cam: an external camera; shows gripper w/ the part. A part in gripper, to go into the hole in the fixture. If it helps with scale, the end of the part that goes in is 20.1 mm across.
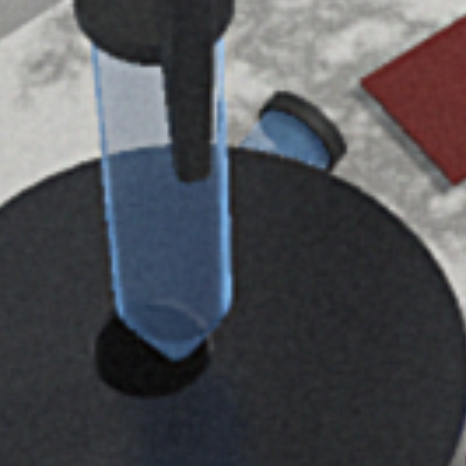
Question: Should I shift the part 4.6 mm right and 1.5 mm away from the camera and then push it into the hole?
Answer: No. That move goes the wrong way. Tilt the part's rear end 3 degrees away from the camera, pivoting on its tip. Move the part 4.6 mm left and 1.5 mm away from the camera. Then push it straight in.
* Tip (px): (176, 346)
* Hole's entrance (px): (151, 347)
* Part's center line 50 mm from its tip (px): (166, 189)
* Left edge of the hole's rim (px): (93, 352)
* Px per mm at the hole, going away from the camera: 4.5
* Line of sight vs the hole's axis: 35 degrees
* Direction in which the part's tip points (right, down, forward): [-0.10, 0.51, 0.86]
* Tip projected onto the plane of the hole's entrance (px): (177, 352)
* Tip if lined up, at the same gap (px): (150, 342)
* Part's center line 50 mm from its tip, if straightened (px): (162, 176)
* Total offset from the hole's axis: 4.8 mm
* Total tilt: 3 degrees
